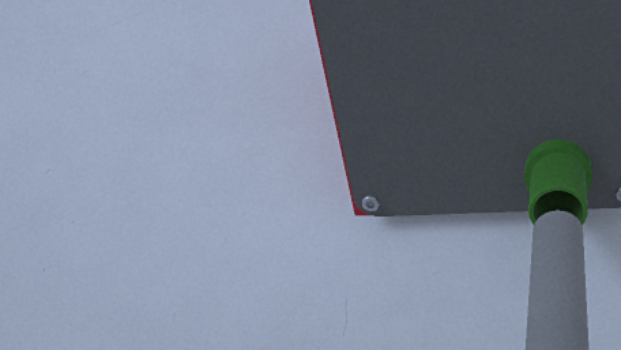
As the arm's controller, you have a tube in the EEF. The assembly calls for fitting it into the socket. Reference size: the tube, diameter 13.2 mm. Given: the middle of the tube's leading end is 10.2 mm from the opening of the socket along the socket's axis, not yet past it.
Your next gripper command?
It's lined up and straight, so push it straight in.
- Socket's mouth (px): (558, 212)
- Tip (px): (557, 232)
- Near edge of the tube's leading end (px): (558, 210)
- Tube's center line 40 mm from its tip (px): (557, 334)
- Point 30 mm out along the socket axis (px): (557, 277)
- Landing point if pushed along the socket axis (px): (558, 212)
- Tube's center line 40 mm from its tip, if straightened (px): (557, 334)
